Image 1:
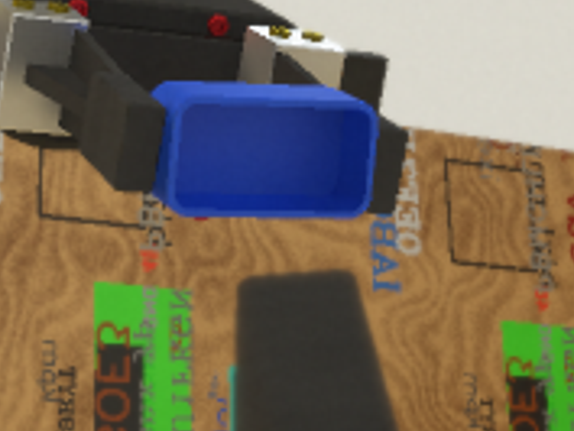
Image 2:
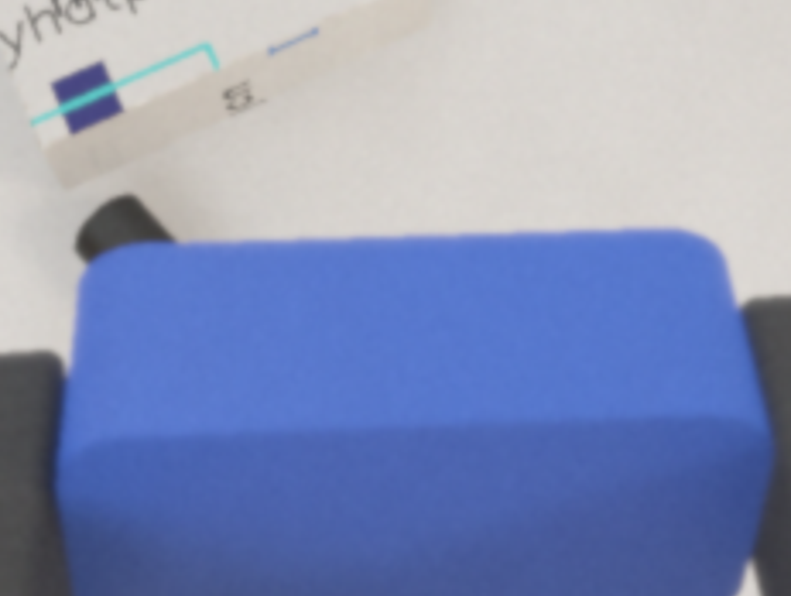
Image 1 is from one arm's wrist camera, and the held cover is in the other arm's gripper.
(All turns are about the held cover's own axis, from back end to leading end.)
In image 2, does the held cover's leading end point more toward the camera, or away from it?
away
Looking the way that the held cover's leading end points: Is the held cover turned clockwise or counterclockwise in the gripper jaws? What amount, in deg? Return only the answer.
4° clockwise
